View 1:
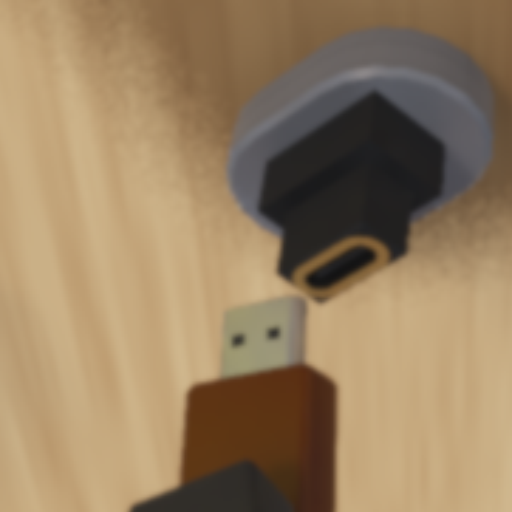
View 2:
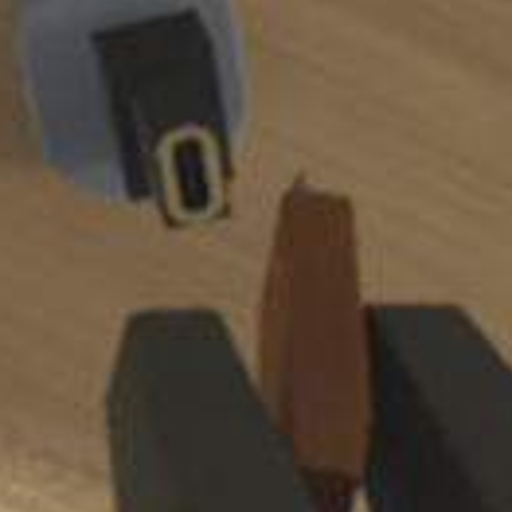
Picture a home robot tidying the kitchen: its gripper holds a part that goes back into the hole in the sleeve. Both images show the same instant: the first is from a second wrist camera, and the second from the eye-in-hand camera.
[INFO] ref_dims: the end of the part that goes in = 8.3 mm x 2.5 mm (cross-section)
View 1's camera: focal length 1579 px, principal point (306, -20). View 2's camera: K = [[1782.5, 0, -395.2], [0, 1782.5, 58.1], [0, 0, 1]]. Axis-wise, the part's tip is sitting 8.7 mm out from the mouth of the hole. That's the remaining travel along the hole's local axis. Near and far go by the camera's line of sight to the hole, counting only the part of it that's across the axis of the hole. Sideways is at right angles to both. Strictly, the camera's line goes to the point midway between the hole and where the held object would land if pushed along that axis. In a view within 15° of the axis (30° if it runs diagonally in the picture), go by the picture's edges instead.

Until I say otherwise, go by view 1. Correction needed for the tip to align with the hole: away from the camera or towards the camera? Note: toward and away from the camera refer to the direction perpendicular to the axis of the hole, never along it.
Away
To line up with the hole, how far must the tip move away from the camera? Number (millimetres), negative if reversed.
4
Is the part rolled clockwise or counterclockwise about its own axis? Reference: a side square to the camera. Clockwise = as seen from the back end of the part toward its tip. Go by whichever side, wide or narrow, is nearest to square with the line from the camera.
Counterclockwise
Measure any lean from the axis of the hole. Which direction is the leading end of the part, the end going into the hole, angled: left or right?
left
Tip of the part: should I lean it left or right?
Right.
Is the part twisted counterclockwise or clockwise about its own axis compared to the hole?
Clockwise
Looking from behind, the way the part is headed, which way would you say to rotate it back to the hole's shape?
Counterclockwise.
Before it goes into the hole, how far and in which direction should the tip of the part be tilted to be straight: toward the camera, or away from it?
15° away from the camera
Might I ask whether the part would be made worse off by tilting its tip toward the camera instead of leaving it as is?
Yes
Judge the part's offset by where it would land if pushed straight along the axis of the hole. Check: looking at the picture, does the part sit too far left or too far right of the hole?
Too far left
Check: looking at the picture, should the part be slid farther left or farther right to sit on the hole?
Farther right
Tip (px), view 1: (265, 305)
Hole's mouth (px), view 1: (340, 267)
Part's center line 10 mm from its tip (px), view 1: (260, 417)
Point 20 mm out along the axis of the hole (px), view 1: (317, 453)
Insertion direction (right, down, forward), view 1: [0.11, -0.64, 0.76]
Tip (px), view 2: (303, 210)
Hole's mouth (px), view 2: (191, 175)
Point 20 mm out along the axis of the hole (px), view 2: (252, 320)
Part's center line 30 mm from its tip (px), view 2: (311, 429)
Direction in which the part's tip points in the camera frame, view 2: [0.31, -0.44, 0.84]
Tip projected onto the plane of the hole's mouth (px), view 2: (274, 151)
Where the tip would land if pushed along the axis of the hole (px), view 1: (278, 229)
